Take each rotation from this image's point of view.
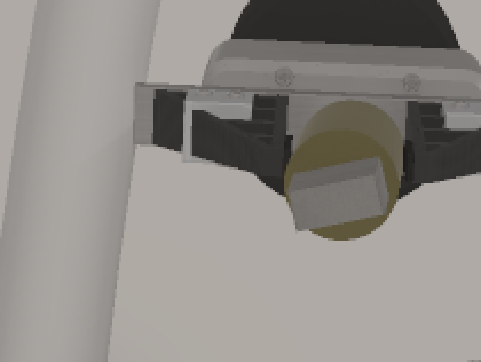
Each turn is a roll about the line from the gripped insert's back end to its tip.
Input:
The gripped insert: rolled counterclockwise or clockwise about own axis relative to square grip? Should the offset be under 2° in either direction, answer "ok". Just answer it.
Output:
counterclockwise
